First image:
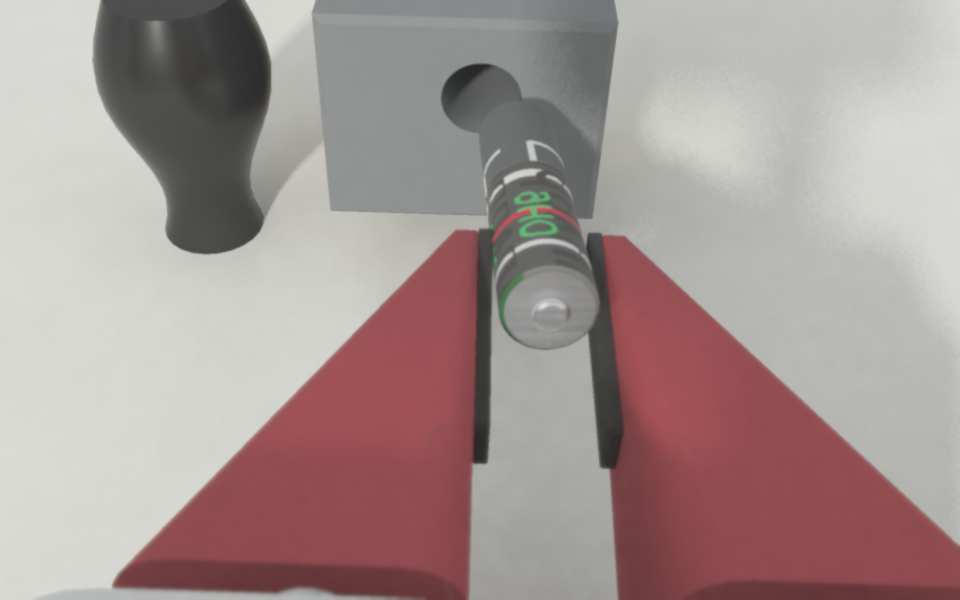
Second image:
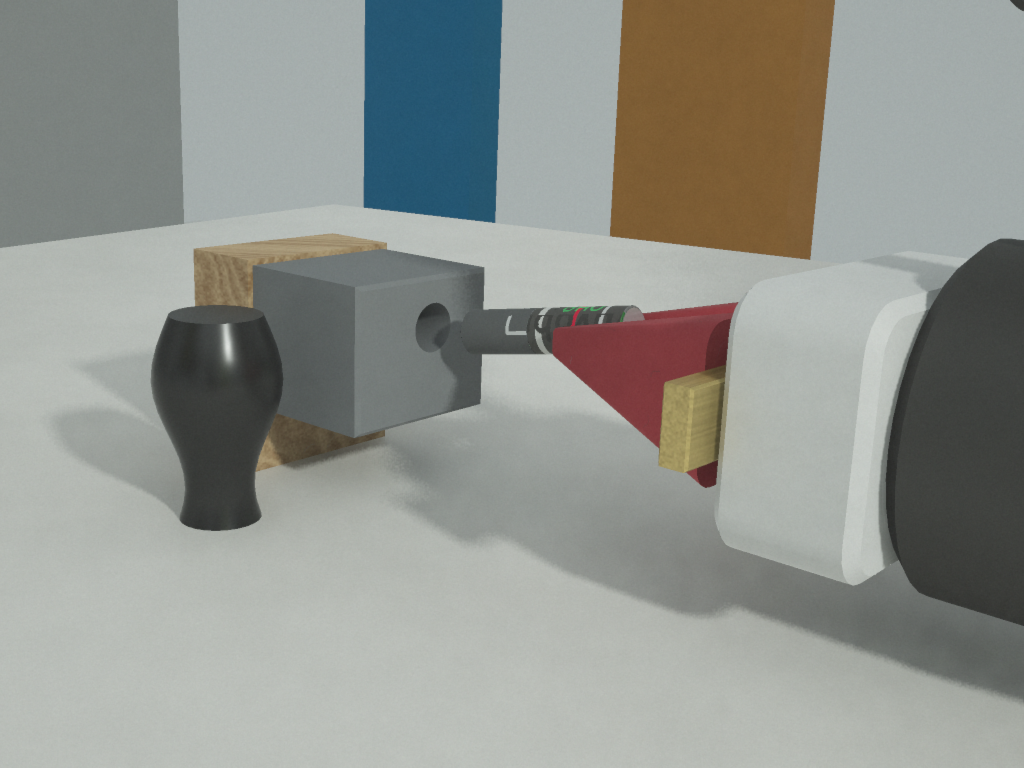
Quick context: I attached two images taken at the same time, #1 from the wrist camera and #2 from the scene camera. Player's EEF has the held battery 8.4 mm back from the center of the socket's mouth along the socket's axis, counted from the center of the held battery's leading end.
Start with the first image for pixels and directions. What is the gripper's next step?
Tilt the held battery's back end 4° left and 10° away from the camera, pivoting on its leading end. Move the held battery 5.0 mm left and 0.5 mm toward the camera. Then guide it straight in.
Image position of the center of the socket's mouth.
[481, 99]
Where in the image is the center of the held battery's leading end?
[516, 134]
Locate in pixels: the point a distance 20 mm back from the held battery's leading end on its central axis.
[528, 201]
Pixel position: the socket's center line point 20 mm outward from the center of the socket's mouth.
[478, 181]
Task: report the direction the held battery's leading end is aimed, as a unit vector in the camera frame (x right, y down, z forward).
[-0.04, -0.55, 0.83]
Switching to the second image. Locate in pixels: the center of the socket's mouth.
[433, 327]
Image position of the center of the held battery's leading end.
[473, 332]
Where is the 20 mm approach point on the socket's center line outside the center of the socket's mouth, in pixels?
[497, 342]
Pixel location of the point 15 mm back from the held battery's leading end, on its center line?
[525, 331]
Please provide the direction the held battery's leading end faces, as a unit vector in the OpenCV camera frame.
[-0.79, -0.01, 0.61]
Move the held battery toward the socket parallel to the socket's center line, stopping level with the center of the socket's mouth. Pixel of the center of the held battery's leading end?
[447, 326]
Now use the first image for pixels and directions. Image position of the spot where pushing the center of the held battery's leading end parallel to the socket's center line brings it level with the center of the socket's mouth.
[515, 102]
